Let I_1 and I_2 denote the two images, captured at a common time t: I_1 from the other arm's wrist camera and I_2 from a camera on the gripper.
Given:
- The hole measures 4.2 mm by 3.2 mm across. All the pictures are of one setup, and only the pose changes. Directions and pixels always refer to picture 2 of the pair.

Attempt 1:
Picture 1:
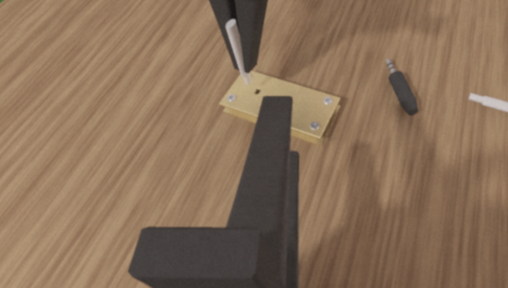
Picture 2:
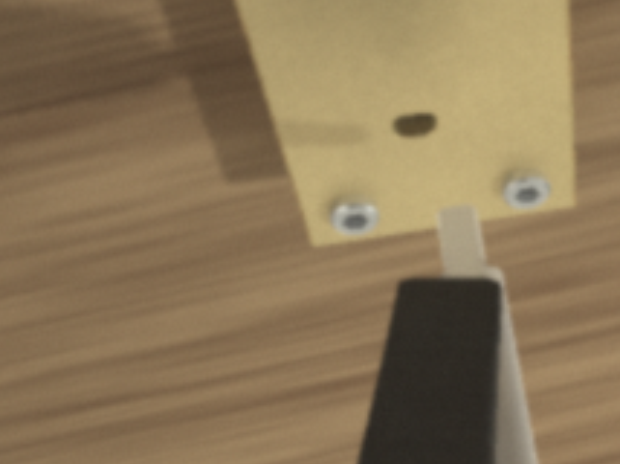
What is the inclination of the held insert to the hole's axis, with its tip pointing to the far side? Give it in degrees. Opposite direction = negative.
2.3
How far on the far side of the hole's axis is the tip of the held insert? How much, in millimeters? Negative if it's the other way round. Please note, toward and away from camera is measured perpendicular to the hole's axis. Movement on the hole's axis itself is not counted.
2
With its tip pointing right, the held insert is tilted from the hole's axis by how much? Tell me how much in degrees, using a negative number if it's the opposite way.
0.1
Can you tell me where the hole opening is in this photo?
(414,126)

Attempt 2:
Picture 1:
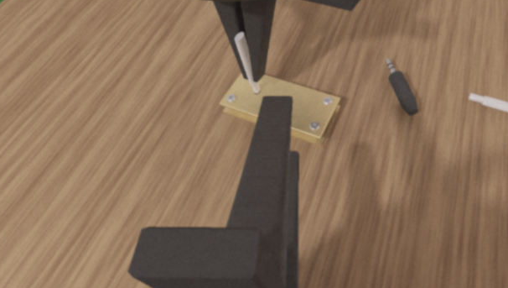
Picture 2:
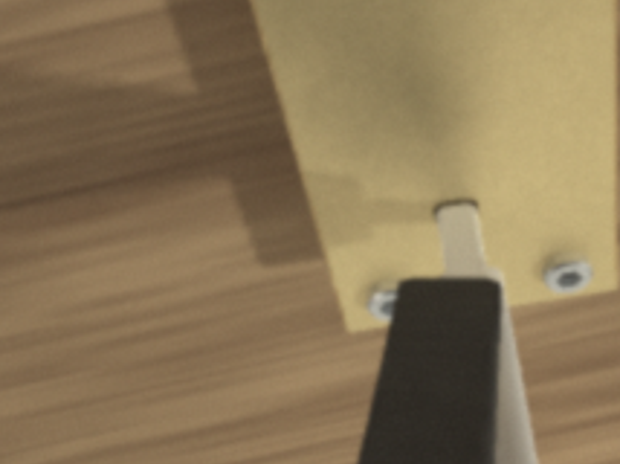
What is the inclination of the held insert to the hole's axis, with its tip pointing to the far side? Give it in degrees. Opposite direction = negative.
0.0
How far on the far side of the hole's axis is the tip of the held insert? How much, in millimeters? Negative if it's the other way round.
0
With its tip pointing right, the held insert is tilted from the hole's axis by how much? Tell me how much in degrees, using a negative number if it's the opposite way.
0.0
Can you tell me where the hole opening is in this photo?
(456,211)

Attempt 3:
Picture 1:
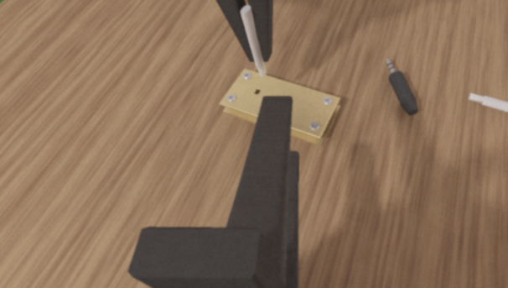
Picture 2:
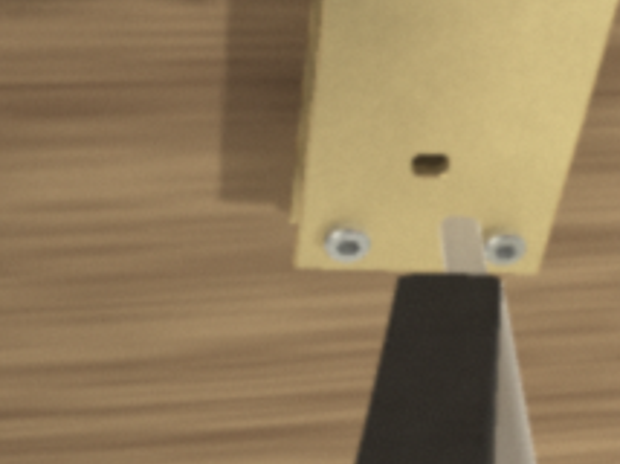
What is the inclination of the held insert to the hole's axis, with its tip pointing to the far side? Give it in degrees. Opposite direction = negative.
0.3
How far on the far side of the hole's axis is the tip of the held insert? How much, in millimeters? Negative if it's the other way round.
-7
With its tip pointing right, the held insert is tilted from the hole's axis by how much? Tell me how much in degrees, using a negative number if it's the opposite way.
1.2
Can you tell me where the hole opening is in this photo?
(430,165)

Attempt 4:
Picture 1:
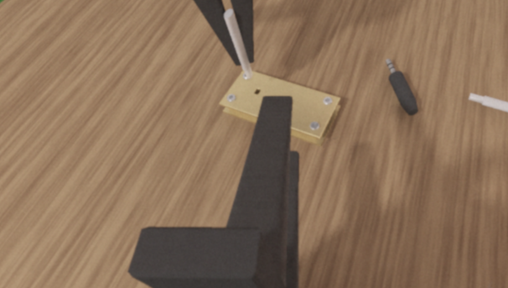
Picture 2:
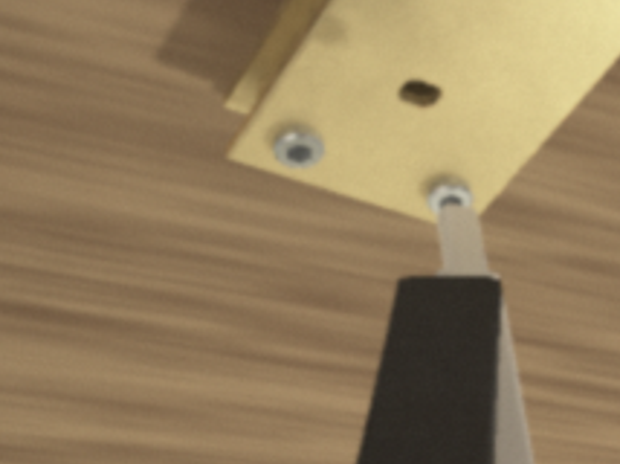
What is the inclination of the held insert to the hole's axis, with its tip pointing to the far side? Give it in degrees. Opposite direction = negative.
-0.1
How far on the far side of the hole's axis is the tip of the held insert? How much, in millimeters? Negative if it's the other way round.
1
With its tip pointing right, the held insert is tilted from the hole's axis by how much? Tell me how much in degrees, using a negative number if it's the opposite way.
0.1
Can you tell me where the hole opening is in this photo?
(420,94)

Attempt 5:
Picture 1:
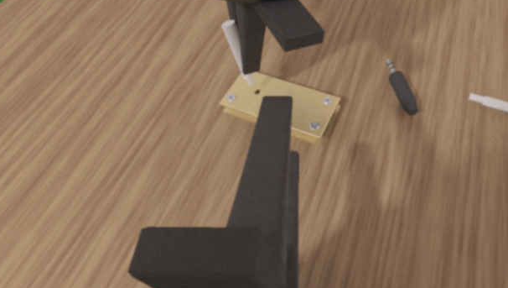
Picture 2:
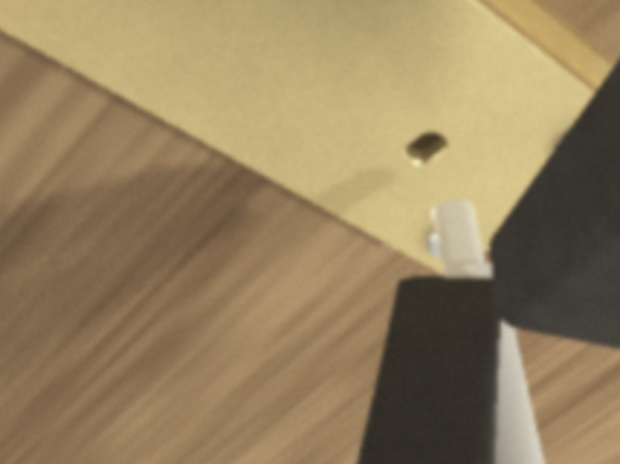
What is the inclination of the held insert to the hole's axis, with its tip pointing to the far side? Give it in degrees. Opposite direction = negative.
-2.4
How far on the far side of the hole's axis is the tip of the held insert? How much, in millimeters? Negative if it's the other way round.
0
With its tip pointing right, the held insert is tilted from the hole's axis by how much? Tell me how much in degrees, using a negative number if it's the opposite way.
-1.8
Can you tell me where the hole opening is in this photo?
(426,148)

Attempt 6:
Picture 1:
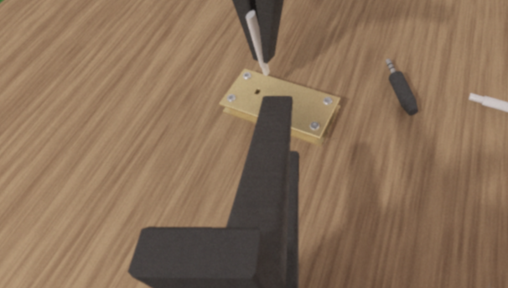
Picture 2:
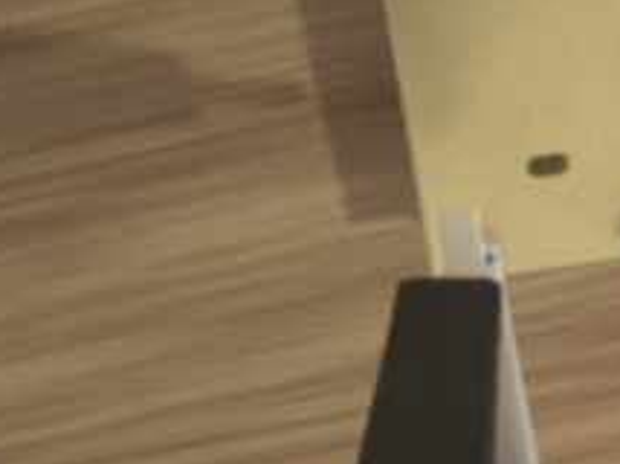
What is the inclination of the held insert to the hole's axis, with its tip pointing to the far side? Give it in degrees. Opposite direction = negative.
0.0
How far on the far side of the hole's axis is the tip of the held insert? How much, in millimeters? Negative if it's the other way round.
-3
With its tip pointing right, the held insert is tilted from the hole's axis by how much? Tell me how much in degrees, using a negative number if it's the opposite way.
0.0
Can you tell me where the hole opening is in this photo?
(547,166)
